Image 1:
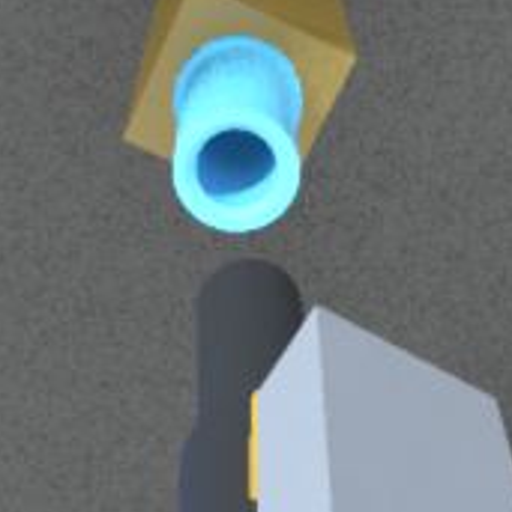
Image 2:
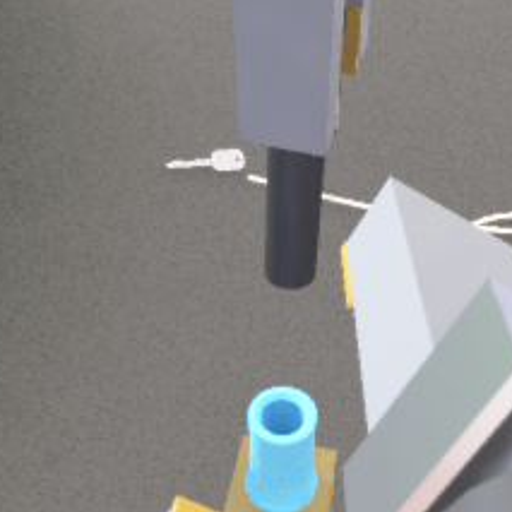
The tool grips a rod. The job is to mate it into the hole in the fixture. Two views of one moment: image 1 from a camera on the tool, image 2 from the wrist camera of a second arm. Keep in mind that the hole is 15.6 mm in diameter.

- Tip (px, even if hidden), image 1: [248, 304]
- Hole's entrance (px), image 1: [236, 172]
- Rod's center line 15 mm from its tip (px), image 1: [253, 345]
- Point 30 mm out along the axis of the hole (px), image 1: [235, 232]
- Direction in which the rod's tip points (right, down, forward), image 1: [-0.07, -0.46, 0.89]
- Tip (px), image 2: [289, 275]
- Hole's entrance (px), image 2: [282, 414]
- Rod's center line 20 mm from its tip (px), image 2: [292, 221]
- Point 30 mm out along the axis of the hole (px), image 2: [283, 361]
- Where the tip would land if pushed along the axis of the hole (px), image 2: [286, 405]
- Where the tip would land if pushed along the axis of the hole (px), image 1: [248, 154]
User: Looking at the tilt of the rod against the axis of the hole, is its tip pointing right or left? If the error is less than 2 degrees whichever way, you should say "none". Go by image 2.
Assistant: none
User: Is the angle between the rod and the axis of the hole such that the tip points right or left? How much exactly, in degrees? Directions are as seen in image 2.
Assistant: 1 degree left
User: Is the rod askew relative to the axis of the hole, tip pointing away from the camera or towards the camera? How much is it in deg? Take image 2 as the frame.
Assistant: 4 degrees towards
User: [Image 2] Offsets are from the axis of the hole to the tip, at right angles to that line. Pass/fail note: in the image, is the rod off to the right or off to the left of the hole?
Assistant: Off to the right
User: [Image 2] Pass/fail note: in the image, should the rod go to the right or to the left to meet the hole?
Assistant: To the left
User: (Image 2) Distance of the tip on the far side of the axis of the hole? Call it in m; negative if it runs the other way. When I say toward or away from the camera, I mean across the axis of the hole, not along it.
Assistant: 0.0039
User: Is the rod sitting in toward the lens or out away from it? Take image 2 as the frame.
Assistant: out
